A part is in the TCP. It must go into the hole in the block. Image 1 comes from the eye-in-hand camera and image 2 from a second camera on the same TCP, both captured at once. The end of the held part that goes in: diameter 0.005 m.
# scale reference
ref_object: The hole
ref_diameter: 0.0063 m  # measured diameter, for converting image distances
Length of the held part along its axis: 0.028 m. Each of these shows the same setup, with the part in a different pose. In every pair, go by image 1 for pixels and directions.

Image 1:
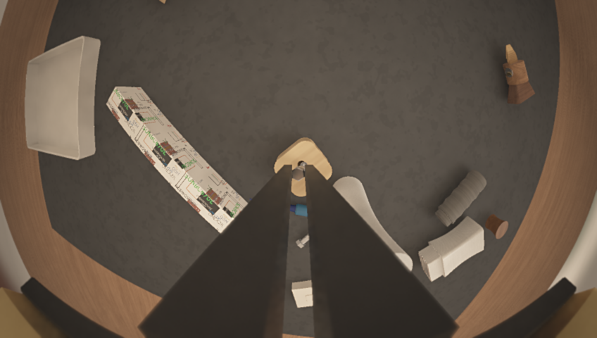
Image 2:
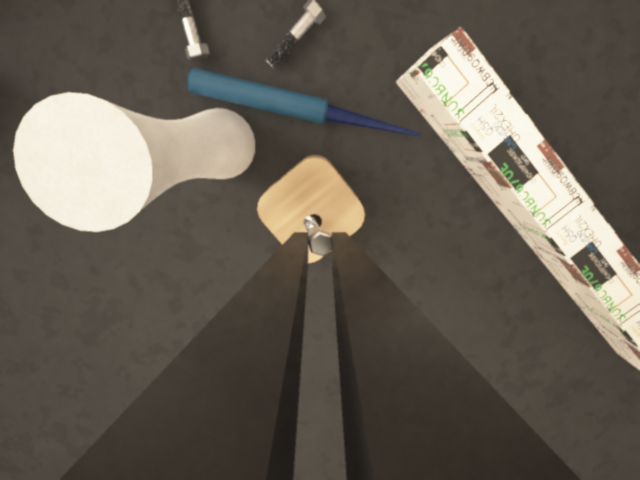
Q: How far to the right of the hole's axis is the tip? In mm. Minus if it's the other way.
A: 2
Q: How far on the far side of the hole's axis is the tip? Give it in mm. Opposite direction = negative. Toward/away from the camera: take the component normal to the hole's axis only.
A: 0
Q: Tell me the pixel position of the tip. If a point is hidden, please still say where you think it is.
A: [304, 164]
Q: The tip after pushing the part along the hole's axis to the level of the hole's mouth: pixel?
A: [304, 164]

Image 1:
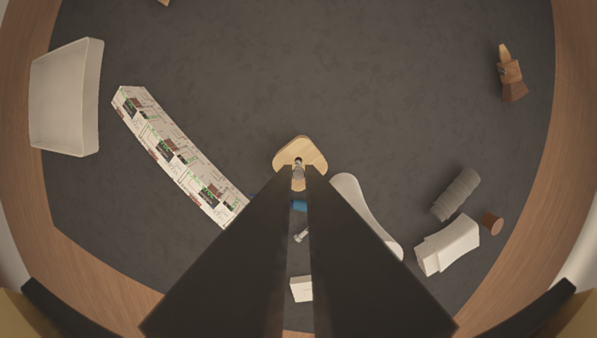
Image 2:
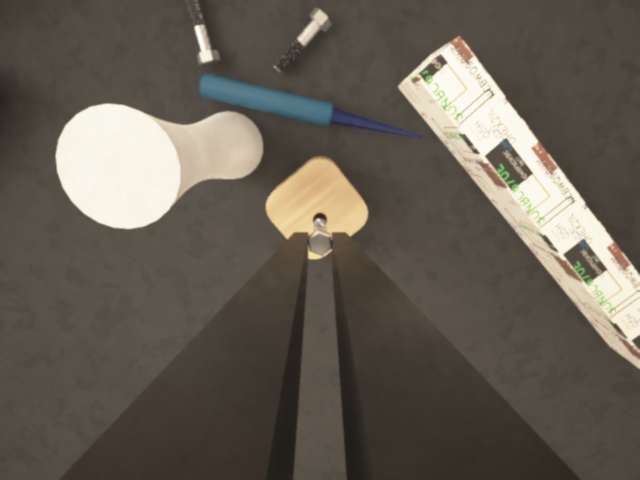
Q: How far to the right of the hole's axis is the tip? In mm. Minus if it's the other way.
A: 0
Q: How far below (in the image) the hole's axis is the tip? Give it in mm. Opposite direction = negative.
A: 0
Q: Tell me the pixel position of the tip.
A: [298, 163]
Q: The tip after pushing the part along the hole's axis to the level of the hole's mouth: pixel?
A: [298, 160]

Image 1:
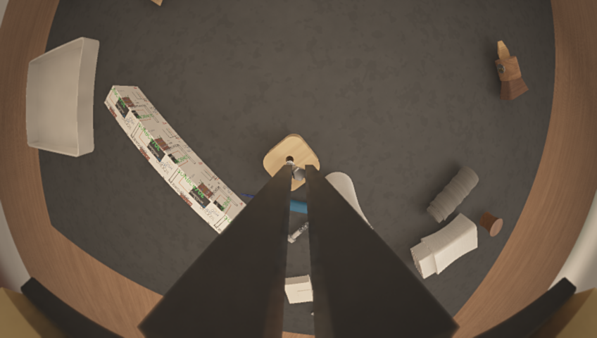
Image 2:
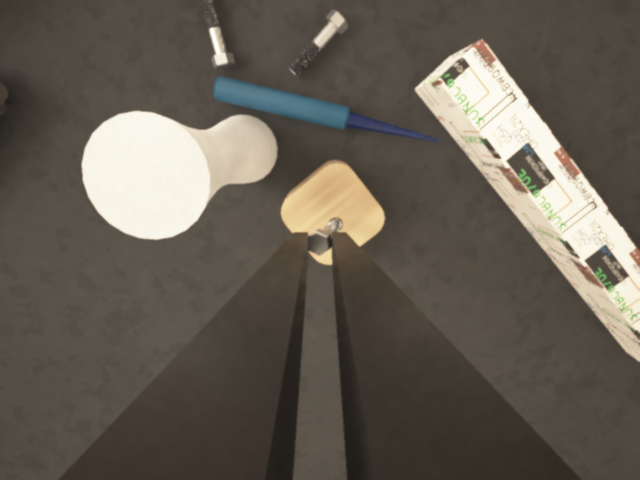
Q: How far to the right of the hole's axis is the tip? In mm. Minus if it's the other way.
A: 0
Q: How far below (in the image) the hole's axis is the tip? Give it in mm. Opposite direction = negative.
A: 2
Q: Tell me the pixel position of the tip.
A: [289, 163]
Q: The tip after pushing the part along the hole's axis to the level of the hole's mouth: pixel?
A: [289, 161]

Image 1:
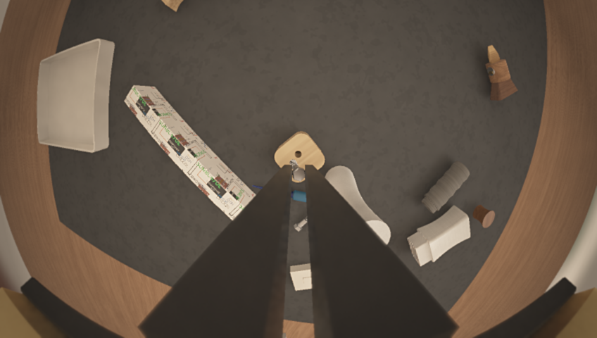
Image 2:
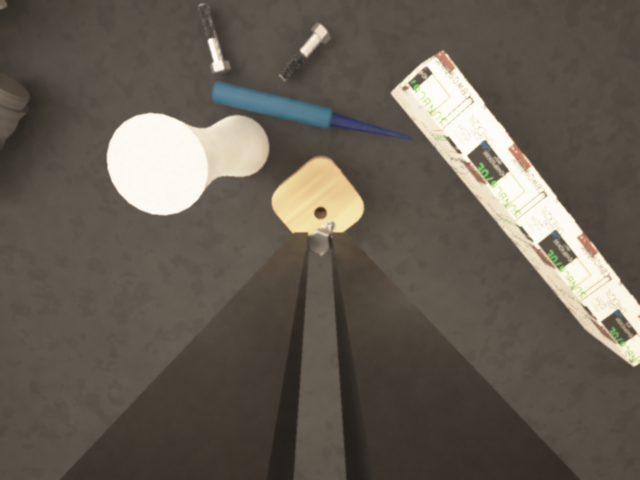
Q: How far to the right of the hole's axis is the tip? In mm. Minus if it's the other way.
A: -4
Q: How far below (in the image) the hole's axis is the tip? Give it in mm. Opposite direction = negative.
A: 0
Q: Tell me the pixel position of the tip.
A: [292, 162]
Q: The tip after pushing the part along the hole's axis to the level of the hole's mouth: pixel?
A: [293, 154]
